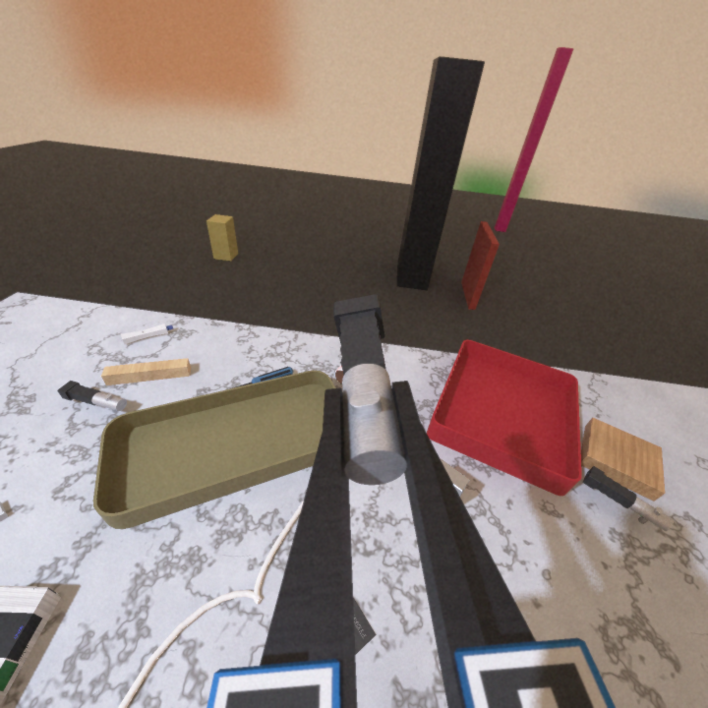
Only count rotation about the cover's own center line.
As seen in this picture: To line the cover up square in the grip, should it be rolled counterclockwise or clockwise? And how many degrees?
Clockwise, 5°
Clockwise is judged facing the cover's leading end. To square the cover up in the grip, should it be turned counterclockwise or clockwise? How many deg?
Counterclockwise, 5°
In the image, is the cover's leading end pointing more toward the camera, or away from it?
Away
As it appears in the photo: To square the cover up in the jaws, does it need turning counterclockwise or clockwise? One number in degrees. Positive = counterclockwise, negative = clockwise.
-5
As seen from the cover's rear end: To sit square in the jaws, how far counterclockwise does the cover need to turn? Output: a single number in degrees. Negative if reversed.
-5
